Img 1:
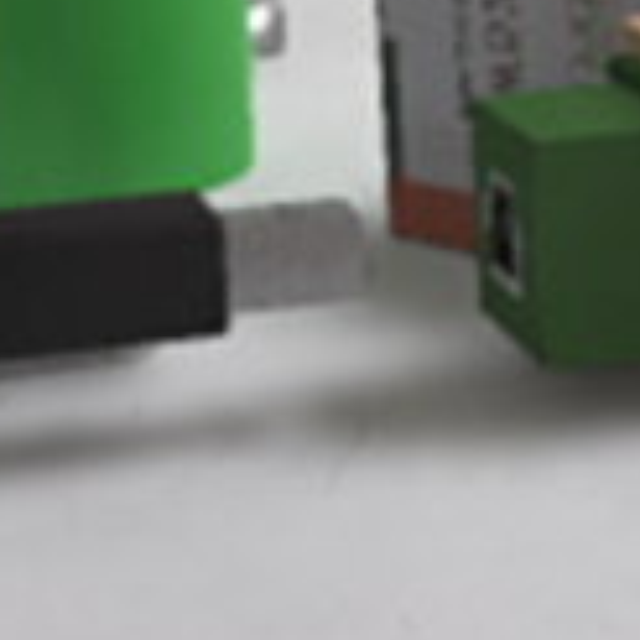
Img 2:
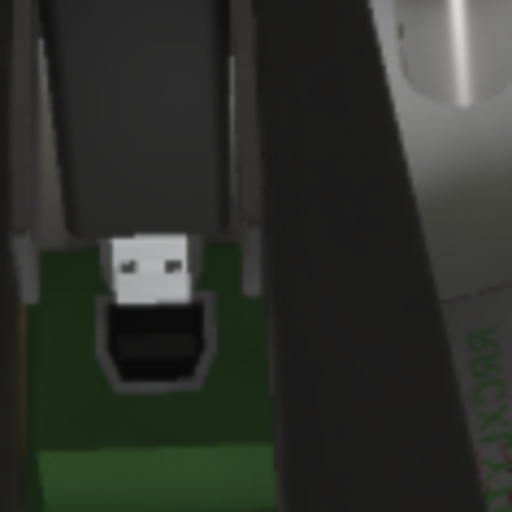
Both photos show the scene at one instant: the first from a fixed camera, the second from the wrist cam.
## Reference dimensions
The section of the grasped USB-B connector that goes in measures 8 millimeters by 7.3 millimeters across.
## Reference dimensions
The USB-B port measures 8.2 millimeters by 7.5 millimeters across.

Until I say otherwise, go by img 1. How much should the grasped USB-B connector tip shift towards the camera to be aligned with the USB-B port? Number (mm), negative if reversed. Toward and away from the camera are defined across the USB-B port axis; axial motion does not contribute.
0.0

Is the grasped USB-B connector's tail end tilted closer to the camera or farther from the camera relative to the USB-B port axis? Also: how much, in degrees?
0°

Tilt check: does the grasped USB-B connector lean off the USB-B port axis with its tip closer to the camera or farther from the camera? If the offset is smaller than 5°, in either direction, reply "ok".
ok

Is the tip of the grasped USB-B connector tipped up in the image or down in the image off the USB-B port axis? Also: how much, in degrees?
0°
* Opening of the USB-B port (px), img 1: [503, 230]
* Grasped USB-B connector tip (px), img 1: [355, 246]
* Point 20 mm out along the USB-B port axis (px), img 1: [269, 256]
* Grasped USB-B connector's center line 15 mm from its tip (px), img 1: [178, 265]
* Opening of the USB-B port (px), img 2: [156, 341]
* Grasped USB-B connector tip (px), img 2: [152, 264]
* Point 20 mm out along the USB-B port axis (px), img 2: [148, 214]
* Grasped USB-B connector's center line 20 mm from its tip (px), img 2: [143, 121]
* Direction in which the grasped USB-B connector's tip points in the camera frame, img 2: [0.02, 0.60, 0.80]
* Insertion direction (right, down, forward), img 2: [0.02, 0.60, 0.80]
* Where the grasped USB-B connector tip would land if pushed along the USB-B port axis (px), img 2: [156, 342]
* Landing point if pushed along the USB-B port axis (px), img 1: [503, 229]
